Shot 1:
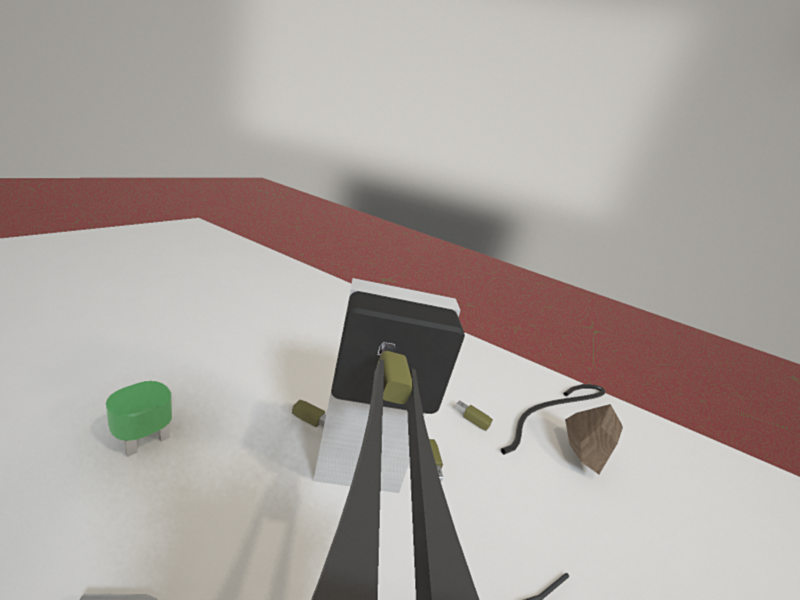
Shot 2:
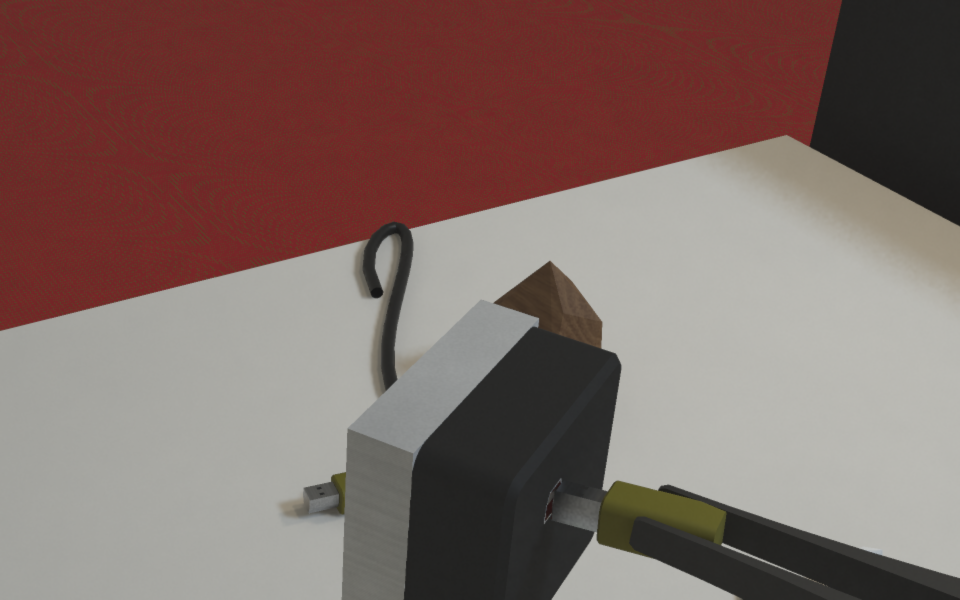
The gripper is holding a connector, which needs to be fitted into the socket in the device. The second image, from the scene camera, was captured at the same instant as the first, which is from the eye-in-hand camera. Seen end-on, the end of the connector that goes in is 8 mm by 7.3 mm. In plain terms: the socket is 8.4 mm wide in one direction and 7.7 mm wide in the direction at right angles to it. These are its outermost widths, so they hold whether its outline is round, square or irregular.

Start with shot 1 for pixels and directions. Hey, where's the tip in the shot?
[389, 351]
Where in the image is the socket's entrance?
[387, 349]
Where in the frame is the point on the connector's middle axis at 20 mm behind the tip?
[393, 370]
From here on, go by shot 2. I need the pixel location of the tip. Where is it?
[557, 498]
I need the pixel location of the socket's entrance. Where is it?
[553, 499]
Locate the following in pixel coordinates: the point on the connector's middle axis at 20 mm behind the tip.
[639, 520]
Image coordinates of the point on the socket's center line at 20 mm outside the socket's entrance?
[632, 529]
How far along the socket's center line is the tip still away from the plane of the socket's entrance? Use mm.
0.6 mm
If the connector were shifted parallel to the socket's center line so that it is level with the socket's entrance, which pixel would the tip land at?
[555, 497]
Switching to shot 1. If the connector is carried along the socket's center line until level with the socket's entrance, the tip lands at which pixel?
[389, 350]
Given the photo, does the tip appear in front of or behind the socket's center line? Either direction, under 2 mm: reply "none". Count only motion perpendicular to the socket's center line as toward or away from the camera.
none
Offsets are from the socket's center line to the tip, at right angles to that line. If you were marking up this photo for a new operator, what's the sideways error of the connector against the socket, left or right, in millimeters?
Right, 1.1 mm
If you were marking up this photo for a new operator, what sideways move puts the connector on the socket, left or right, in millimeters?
Left, 1.1 mm
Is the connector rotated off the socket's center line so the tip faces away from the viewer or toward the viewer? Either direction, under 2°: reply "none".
away
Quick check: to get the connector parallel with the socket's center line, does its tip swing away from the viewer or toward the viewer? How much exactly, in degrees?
3° toward
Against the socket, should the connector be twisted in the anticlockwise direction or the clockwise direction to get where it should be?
anticlockwise
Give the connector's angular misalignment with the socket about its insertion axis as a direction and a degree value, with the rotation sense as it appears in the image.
clockwise 7 deg
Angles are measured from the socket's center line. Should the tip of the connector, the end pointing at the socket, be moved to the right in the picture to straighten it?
Yes
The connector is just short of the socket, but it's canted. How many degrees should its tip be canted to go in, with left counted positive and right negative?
-5°
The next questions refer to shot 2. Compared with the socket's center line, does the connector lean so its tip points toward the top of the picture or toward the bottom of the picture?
down
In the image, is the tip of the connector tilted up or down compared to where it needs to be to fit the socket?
down
